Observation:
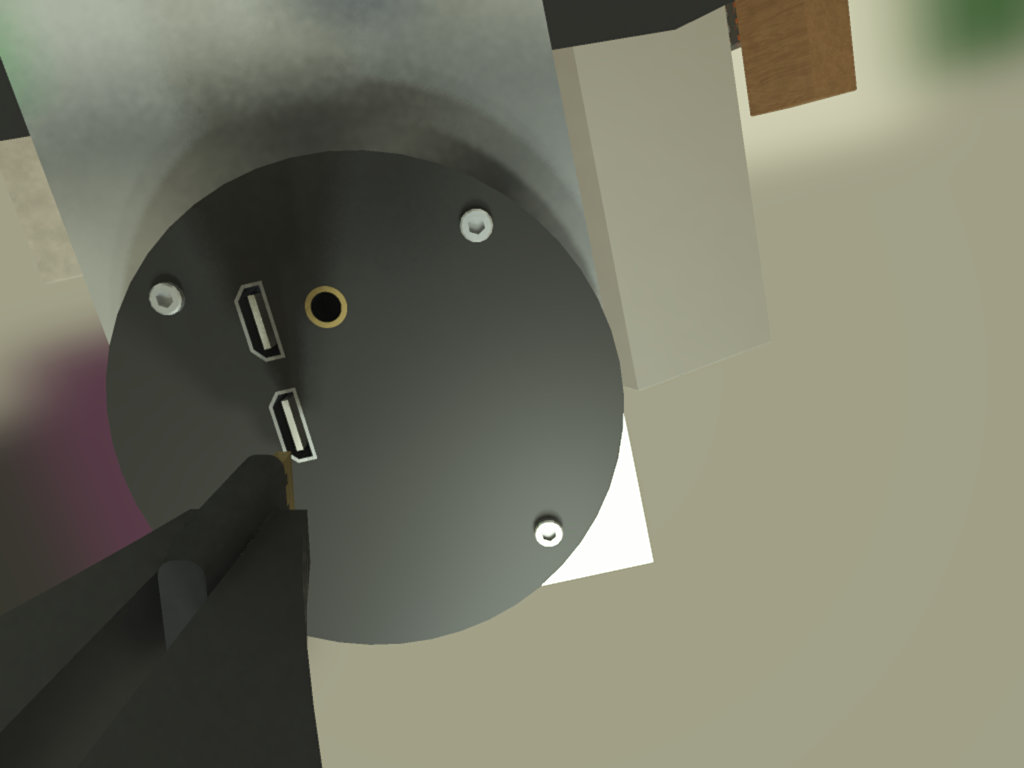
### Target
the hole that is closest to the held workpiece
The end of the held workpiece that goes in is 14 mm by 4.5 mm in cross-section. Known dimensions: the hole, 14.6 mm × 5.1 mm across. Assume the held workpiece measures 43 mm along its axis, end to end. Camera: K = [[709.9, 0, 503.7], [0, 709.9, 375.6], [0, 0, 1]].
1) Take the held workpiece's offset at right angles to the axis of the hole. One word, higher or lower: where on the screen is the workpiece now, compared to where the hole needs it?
lower
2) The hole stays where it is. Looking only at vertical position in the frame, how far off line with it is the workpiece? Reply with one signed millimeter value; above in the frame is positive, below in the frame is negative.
-6.7 mm
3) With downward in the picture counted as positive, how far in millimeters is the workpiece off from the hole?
+6.7 mm
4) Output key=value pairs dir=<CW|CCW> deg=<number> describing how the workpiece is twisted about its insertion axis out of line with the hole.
dir=CW deg=14
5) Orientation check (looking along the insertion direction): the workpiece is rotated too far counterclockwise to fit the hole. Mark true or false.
False
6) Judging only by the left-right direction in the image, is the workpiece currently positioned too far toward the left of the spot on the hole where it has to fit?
No
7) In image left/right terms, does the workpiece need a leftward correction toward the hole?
Yes
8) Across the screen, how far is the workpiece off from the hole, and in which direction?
2.0 mm to the right
